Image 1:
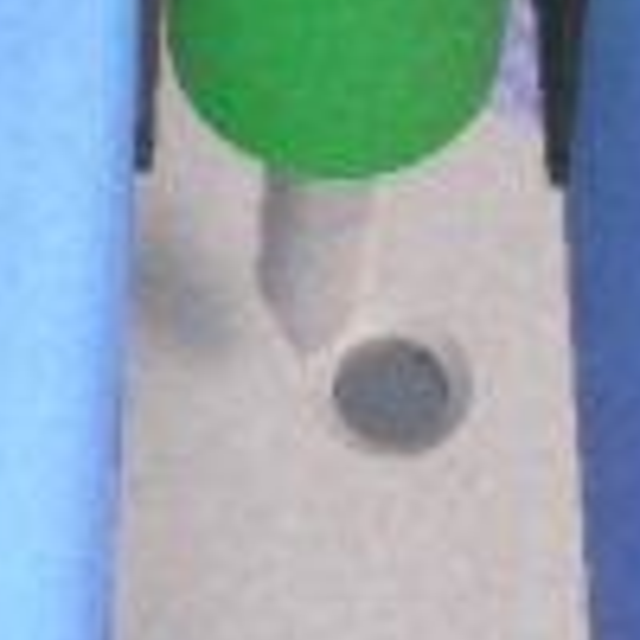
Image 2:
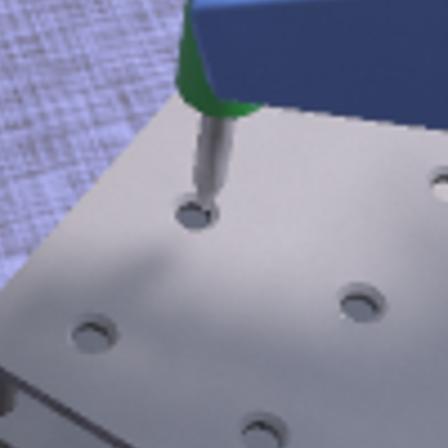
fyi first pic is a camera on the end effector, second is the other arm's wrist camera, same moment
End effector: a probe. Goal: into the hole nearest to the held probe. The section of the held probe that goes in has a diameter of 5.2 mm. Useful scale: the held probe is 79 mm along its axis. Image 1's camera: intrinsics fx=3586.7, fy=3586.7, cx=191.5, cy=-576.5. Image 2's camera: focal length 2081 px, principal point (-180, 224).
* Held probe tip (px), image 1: (306, 354)
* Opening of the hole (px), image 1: (391, 380)
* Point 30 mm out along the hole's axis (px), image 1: (433, 84)
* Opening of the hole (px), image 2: (194, 211)
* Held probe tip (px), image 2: (204, 210)
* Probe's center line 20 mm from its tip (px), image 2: (217, 124)
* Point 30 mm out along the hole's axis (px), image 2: (220, 84)
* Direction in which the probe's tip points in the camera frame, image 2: [0.05, 0.63, 0.78]
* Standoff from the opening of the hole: 0.006 m
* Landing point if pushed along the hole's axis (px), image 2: (199, 234)
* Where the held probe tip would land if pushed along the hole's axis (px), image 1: (301, 407)

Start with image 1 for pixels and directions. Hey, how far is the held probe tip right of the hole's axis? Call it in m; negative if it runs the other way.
-0.004

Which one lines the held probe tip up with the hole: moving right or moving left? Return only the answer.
Right

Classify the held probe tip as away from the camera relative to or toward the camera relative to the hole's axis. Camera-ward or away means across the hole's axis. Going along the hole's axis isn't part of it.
Toward

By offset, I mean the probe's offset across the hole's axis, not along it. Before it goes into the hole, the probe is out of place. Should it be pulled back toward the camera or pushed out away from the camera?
Pushed out

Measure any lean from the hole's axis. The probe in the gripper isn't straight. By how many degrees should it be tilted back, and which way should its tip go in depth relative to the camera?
2°, tip away from the camera

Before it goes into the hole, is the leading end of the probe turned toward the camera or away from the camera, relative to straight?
toward
